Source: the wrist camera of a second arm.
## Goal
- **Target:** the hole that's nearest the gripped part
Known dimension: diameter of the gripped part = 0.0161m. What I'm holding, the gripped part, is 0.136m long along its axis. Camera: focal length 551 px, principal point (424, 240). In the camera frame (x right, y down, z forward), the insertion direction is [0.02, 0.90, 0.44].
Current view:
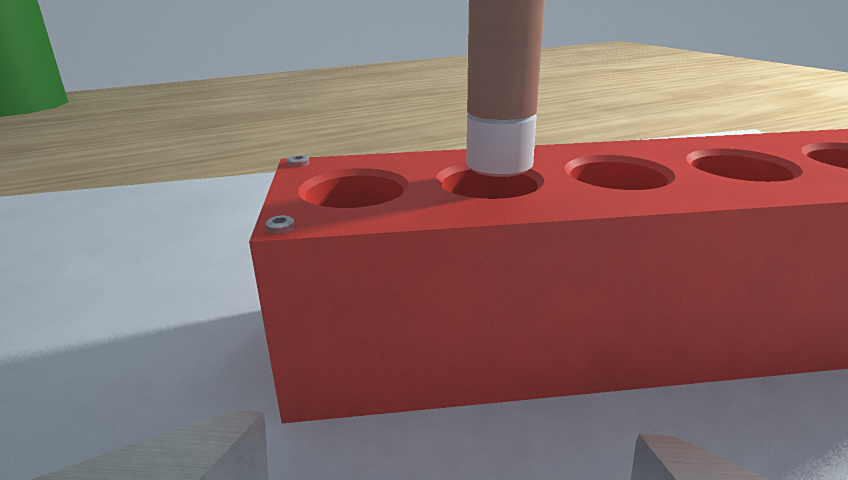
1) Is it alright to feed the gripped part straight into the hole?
Yes. It's lined up and straight, so guide it straight in.
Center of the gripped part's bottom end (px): (499, 166)
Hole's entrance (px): (489, 178)
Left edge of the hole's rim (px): (441, 177)
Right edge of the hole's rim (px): (537, 179)
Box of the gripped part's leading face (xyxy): [470, 157, 528, 176]
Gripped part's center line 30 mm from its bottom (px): (504, 36)
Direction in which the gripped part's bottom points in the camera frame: [0.02, 0.90, 0.44]
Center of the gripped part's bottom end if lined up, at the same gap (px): (489, 165)
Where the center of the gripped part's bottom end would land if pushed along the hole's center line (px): (498, 180)
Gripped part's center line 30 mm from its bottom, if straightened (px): (504, 36)
